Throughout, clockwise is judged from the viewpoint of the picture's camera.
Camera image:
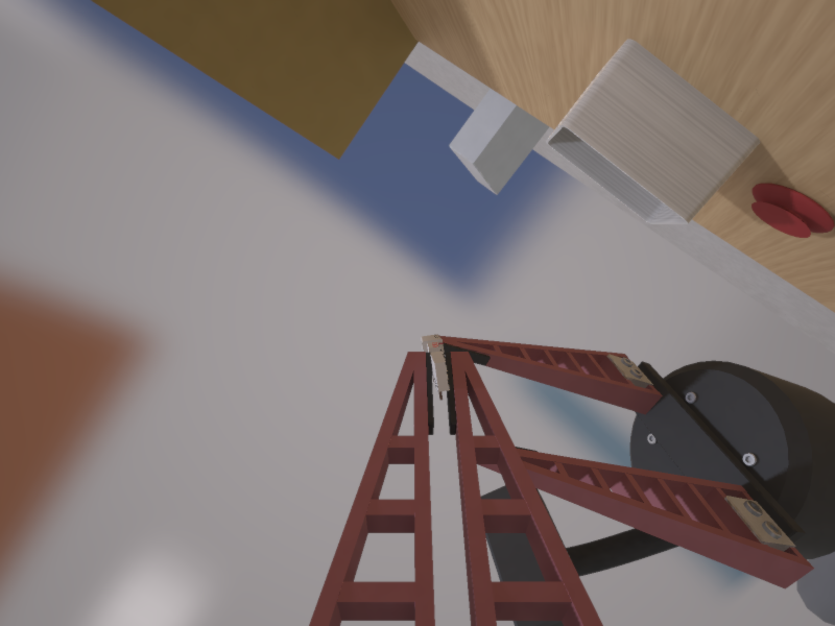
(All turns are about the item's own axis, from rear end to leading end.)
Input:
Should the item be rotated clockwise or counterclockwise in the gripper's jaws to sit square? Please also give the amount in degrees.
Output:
8.0° clockwise
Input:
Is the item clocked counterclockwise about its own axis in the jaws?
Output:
Yes
